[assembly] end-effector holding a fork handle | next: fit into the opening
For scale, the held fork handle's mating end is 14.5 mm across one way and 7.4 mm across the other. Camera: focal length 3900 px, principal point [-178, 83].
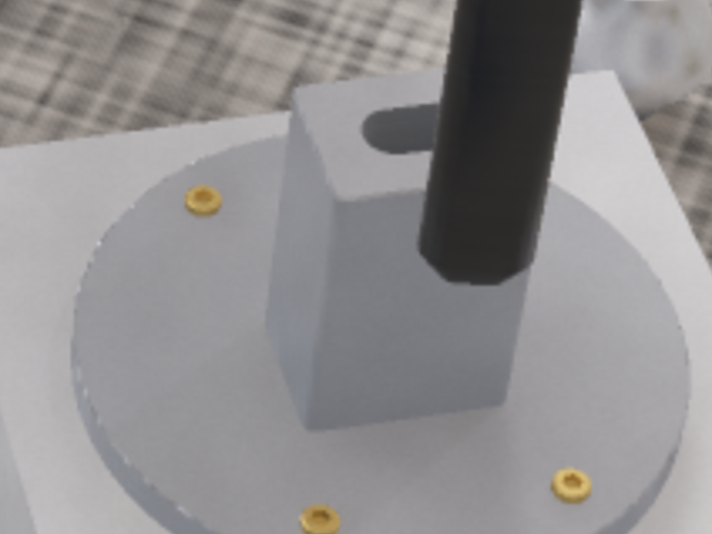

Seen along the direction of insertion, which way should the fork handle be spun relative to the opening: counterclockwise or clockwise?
It should be spun counterclockwise.

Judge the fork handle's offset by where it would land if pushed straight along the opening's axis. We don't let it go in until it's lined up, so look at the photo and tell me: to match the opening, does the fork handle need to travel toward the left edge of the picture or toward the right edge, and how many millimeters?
Toward the left edge, 9.4 mm

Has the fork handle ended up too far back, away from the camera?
No

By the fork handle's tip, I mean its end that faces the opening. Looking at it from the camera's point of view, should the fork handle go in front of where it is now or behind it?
behind
